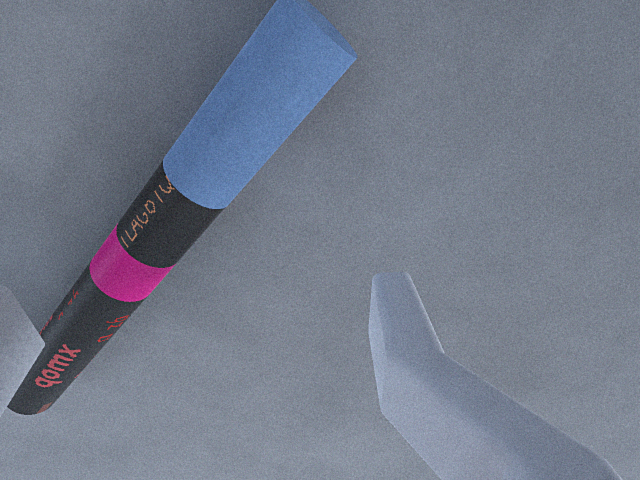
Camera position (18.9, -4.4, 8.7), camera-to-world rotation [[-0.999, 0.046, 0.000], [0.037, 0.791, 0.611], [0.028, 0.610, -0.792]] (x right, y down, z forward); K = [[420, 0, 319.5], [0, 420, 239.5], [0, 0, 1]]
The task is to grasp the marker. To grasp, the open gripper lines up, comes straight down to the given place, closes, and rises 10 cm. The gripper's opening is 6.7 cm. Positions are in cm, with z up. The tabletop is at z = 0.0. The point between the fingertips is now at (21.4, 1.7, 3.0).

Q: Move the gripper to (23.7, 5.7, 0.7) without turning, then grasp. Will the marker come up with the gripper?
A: No.

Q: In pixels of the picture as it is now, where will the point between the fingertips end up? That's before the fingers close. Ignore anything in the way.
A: (166, 350)

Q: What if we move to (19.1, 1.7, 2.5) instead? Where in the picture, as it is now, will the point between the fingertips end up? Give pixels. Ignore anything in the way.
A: (316, 288)

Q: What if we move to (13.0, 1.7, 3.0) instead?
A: (622, 290)

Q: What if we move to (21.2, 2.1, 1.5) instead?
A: (225, 276)
